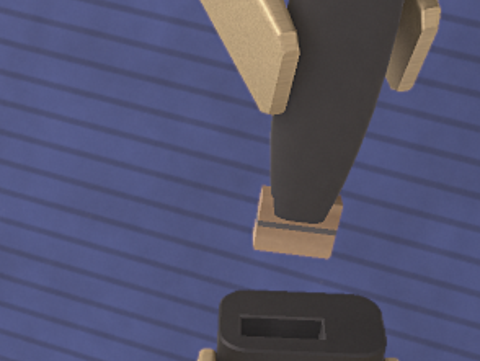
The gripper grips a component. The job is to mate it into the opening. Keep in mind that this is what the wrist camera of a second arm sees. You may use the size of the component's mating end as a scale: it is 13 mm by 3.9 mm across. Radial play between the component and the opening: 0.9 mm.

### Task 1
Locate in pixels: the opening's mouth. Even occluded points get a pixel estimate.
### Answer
(281, 326)
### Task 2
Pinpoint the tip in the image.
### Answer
(290, 248)
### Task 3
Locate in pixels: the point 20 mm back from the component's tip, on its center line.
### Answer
(315, 134)
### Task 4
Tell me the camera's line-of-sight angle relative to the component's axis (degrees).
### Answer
63
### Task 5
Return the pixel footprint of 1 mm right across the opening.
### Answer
5.6
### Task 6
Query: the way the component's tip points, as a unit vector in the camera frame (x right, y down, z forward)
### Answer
[-0.11, 0.79, 0.61]
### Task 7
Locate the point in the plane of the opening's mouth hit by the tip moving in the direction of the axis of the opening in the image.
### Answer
(281, 325)
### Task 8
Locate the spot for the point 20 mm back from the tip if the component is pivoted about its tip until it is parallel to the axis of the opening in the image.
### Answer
(303, 136)
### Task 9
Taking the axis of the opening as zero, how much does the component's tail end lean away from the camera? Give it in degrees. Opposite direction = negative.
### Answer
+4
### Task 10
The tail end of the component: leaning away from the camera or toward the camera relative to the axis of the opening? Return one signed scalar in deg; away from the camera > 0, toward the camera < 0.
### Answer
+4
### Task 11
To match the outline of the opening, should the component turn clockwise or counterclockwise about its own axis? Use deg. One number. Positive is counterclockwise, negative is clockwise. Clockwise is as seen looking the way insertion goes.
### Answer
-1
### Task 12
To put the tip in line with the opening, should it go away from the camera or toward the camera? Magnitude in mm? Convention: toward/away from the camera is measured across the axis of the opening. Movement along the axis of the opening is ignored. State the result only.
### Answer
0.4 mm toward
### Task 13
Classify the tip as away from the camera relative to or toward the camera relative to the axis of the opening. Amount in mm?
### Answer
0.4 mm away
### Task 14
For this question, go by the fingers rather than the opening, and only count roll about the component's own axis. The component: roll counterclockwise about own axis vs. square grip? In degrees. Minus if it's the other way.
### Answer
-18
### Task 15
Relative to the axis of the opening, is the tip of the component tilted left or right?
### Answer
left
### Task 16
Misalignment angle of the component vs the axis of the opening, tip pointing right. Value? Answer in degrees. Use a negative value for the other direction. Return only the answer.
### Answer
-6
